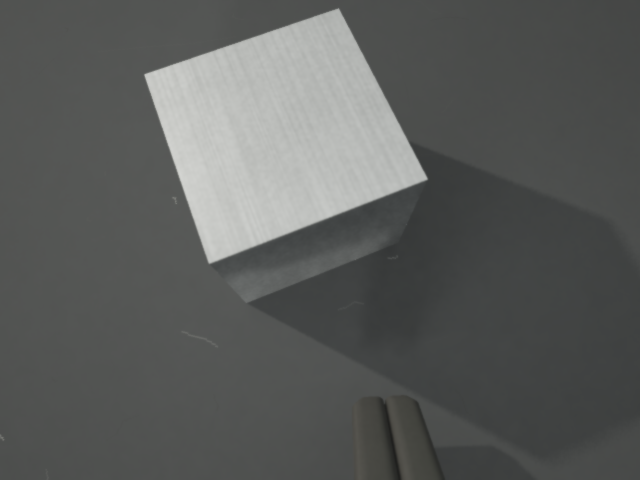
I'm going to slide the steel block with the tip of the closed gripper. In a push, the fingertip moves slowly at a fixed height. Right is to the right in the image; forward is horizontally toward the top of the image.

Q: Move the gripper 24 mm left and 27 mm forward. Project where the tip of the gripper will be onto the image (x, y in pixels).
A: (258, 262)

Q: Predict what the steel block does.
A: It slides, and turns clockwise by about 15° (seen from above).

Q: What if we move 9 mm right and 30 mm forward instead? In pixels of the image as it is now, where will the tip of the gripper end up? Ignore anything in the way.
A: (421, 250)
